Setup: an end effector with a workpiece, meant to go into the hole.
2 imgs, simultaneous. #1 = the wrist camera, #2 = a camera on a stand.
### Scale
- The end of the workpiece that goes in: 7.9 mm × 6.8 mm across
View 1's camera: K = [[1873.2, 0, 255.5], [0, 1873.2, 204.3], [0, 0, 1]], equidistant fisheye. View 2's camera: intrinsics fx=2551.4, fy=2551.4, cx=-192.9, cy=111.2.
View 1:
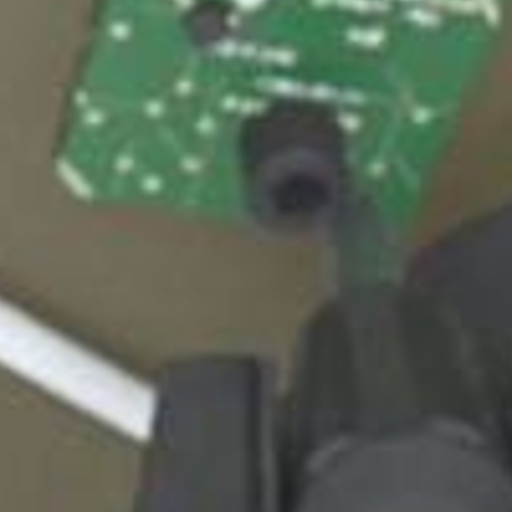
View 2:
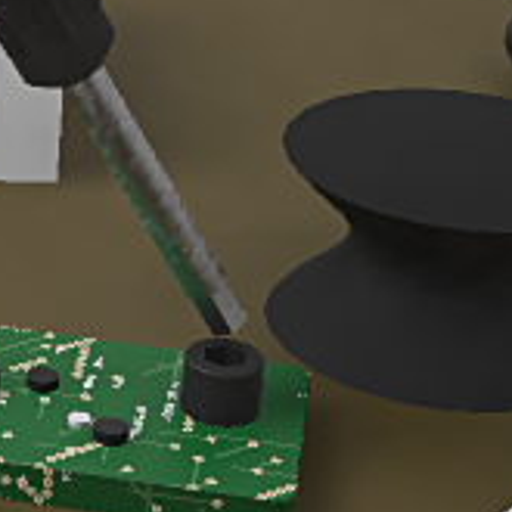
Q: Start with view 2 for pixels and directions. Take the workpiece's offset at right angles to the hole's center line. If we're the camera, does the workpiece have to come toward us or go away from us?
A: toward us
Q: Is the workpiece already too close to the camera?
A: No
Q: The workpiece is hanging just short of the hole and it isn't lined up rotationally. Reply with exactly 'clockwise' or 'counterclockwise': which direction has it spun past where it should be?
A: counterclockwise
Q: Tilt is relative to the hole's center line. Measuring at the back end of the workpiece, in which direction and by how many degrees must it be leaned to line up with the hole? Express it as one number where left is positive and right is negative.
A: -28.9°
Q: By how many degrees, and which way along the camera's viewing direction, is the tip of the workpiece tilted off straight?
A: 14.1° away from the camera
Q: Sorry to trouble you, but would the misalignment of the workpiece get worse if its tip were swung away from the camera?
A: Yes
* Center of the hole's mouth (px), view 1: (299, 195)
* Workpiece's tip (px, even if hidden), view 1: (357, 217)
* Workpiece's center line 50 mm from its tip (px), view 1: (375, 327)
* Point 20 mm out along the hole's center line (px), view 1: (317, 309)
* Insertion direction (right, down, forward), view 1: [-0.09, -0.69, 0.72]
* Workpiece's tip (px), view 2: (229, 323)
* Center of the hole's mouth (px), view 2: (225, 355)
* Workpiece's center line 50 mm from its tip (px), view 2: (106, 117)
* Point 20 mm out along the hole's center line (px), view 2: (234, 255)
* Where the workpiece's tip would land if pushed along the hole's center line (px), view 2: (227, 336)
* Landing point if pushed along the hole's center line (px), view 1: (354, 202)
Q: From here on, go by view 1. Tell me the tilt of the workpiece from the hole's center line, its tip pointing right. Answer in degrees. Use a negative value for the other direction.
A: 0.9
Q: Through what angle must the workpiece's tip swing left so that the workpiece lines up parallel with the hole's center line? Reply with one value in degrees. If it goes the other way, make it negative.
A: 0.9
